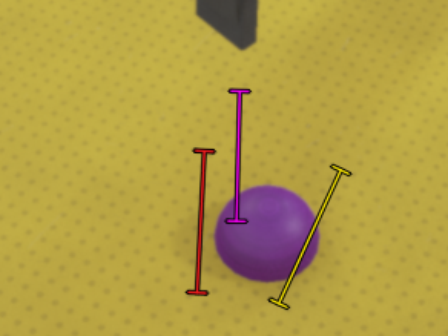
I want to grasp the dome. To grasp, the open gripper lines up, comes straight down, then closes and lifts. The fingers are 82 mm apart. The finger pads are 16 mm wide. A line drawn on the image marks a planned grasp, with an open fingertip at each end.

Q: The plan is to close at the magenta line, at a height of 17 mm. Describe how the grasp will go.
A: A finger hits the dome on the way in.
